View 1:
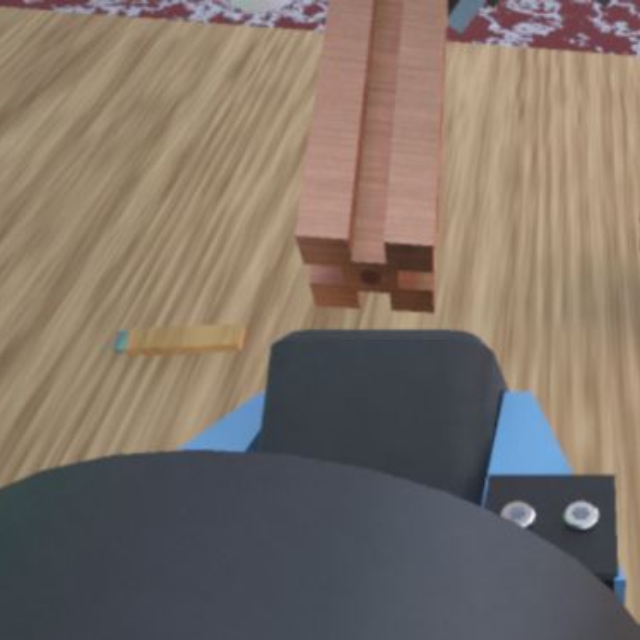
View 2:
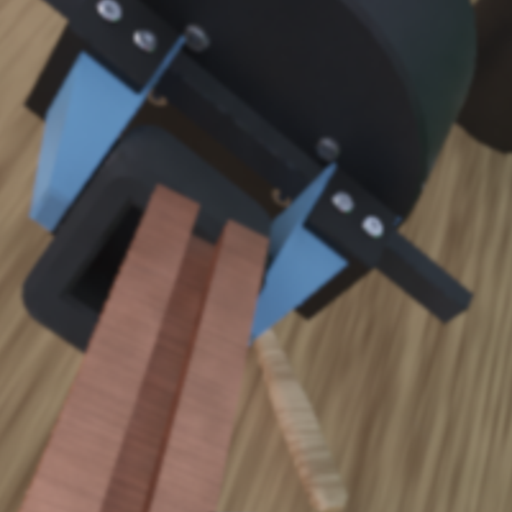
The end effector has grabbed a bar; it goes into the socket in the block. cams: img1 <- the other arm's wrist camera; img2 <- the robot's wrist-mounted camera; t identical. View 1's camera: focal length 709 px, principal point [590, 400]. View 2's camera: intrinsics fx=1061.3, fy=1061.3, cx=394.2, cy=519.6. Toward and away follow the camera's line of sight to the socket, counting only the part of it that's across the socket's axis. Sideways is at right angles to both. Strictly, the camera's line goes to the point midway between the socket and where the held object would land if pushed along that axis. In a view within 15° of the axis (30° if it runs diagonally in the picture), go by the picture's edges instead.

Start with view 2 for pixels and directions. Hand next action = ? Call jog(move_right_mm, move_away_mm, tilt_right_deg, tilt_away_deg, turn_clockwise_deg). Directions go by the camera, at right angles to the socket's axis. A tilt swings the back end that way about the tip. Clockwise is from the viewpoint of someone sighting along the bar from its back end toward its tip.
jog(-5.4, 11.3, 0, -9, 11)
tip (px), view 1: [371, 277]
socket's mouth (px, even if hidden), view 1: [399, 360]
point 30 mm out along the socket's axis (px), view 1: [410, 207]
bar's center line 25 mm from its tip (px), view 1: [381, 158]
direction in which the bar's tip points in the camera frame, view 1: [0.05, 0.91, -0.40]
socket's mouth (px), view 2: [148, 287]
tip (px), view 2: [191, 260]
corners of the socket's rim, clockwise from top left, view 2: [131, 206], [229, 279], [164, 363], [67, 295]
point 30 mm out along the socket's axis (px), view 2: [124, 349]
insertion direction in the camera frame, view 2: [-0.07, -0.52, 0.85]
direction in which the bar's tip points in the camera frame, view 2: [-0.01, -0.64, 0.77]
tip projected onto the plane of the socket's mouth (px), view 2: [196, 243]
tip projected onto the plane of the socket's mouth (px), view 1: [366, 336]
